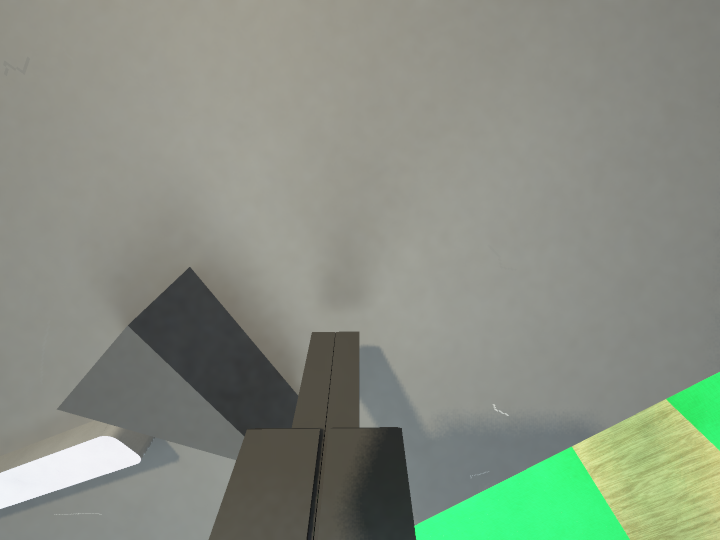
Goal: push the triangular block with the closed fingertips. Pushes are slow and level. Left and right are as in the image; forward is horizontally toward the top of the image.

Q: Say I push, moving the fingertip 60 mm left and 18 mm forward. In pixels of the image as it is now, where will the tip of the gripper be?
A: (170, 303)

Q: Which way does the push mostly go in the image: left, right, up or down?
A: left

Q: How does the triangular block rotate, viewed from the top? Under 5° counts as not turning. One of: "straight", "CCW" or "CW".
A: CCW

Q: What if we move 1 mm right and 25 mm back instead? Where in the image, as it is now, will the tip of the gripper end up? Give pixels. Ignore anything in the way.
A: (340, 386)

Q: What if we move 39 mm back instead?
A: (340, 407)
